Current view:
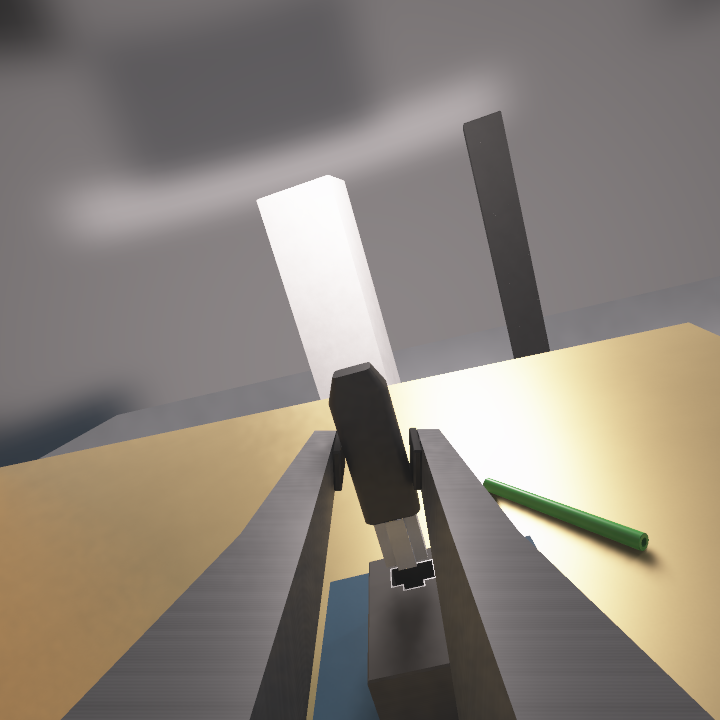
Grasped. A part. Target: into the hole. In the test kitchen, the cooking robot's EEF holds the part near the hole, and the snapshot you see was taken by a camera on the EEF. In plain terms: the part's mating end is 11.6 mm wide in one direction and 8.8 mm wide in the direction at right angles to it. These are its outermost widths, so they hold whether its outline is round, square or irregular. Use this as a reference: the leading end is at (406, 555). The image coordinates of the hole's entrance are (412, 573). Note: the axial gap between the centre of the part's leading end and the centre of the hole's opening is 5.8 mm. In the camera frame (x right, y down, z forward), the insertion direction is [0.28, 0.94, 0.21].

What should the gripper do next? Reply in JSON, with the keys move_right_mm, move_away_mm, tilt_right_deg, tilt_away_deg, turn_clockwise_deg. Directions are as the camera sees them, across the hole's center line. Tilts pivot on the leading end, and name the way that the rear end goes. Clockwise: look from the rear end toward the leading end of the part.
{"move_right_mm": 0.2, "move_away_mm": 0.0, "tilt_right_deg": 0, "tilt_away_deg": 0, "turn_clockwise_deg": 0}
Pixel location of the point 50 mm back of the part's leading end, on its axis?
(357, 389)
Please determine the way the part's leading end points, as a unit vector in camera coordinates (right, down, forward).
[0.27, 0.94, 0.21]
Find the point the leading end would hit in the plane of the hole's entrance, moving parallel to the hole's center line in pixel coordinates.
(412, 573)
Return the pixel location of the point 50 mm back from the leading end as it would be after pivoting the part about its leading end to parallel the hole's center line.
(356, 390)
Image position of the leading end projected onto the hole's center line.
(407, 555)
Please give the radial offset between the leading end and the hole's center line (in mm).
0 mm
